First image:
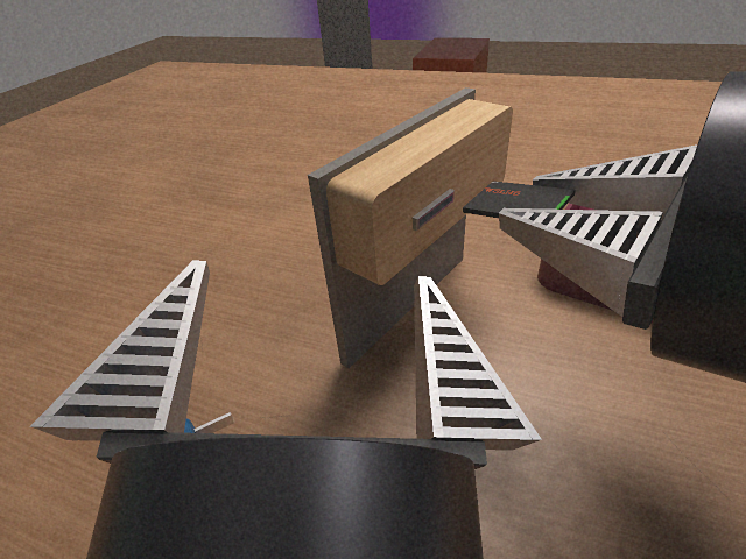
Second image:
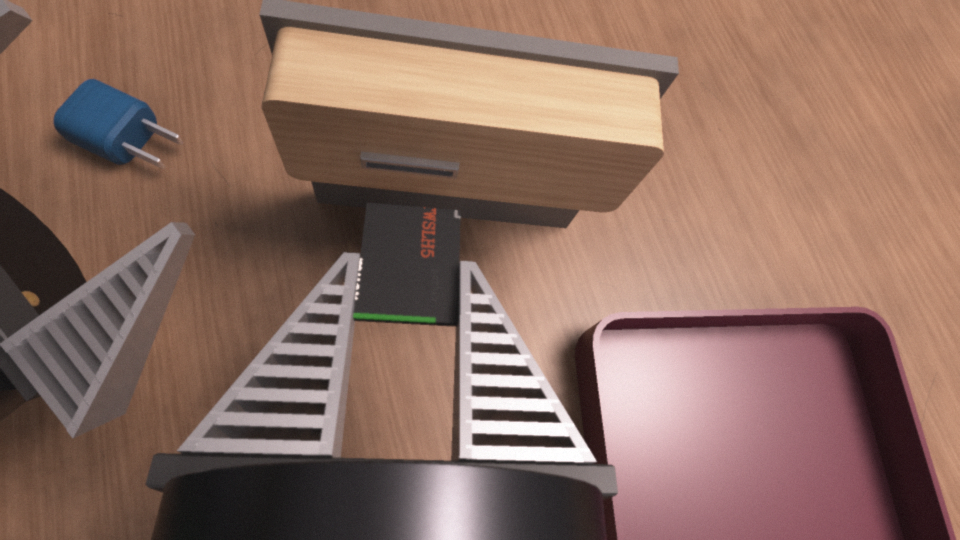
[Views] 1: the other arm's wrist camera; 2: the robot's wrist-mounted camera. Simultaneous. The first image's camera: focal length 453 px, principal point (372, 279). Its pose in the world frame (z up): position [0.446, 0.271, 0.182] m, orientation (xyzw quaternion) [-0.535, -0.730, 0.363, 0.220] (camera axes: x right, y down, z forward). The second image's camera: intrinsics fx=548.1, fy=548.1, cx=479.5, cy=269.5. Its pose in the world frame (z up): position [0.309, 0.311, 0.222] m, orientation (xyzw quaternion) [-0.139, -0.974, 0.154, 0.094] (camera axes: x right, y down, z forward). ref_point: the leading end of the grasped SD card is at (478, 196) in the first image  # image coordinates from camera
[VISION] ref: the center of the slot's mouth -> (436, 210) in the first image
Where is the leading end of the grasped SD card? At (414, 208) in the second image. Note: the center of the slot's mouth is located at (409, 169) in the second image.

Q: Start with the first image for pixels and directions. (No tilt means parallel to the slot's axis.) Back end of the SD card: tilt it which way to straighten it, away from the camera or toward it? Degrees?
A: Away from the camera, 4°
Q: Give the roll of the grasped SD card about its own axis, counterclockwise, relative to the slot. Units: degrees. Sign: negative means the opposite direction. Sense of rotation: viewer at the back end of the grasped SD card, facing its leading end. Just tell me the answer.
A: 0
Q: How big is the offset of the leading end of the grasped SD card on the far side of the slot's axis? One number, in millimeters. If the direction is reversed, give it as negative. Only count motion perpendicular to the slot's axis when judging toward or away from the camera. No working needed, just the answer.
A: -4.1
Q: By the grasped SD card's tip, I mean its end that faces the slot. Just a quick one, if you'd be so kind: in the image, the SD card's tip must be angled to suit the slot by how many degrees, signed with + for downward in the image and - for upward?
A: -8°
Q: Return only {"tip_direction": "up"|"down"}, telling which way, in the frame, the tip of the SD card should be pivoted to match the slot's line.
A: {"tip_direction": "up"}
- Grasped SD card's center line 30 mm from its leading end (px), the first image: (556, 206)
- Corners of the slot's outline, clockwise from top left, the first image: (419, 220), (452, 194), (452, 200), (419, 226)
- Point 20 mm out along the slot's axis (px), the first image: (479, 224)
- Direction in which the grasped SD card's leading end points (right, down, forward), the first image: [-0.76, -0.23, 0.61]
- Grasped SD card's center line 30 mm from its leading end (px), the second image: (406, 314)
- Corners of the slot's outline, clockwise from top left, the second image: (365, 161), (453, 171), (452, 176), (366, 167)
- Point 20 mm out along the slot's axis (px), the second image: (403, 233)
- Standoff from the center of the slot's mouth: 17.2 mm
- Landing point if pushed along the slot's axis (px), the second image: (419, 150)
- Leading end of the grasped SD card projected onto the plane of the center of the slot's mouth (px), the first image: (440, 184)
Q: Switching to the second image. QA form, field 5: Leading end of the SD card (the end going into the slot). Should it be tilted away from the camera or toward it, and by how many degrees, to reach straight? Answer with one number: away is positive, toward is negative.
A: -9°
